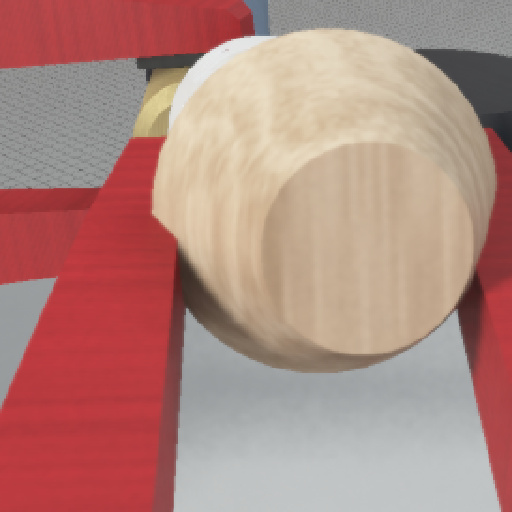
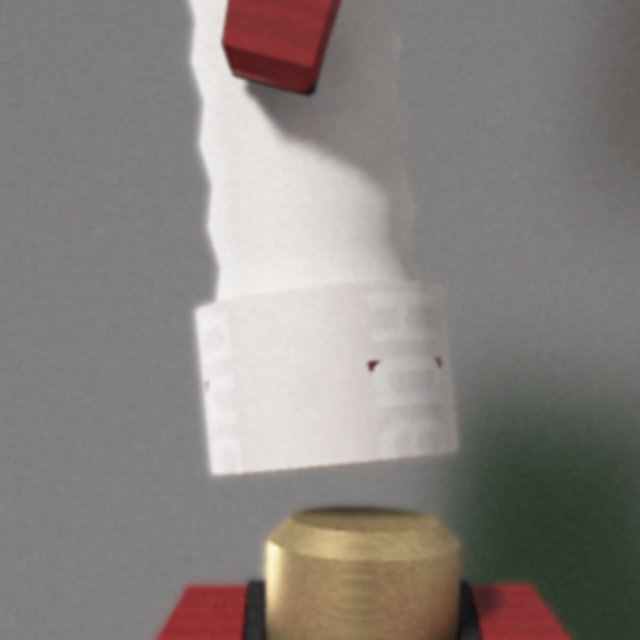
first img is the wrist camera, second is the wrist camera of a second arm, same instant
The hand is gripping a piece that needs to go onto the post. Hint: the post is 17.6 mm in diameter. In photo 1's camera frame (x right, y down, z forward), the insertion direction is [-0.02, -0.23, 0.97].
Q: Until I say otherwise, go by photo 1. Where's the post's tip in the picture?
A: (197, 147)
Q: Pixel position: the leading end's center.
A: (261, 127)
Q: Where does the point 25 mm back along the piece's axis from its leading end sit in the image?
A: (287, 158)
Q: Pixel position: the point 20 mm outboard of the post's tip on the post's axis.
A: (190, 196)
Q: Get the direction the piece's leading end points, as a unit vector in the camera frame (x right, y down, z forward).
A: [-0.13, -0.09, 0.99]
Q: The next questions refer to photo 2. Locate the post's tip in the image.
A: (365, 518)
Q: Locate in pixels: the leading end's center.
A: (335, 465)
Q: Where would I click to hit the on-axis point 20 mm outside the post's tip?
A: (372, 296)
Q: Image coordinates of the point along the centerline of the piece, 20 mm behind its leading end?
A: (315, 258)
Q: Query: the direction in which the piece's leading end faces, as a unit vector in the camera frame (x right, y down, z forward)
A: [0.10, 0.99, 0.04]
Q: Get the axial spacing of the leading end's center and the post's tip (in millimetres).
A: 3.6 mm
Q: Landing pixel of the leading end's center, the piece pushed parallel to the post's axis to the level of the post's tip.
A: (334, 501)
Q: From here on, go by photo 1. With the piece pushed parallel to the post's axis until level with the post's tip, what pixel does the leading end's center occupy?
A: (261, 120)
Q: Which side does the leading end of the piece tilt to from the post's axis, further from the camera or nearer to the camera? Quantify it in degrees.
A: Further, 8°
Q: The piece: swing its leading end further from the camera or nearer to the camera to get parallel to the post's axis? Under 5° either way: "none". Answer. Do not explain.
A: Nearer
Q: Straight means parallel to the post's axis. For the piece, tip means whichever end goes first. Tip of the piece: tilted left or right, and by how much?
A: Left by 6°
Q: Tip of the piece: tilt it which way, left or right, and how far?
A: 6° to the right
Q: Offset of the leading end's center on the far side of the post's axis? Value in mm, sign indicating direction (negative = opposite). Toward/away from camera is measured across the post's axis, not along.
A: -4.3
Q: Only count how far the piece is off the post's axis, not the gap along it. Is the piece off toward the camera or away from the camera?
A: toward the camera
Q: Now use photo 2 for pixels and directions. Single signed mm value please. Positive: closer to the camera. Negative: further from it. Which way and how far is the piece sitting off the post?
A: -8.6
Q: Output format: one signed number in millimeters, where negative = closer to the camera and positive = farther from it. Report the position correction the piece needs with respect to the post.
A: -8.6
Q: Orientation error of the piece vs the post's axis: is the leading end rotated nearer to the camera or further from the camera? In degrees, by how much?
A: Nearer, 7°
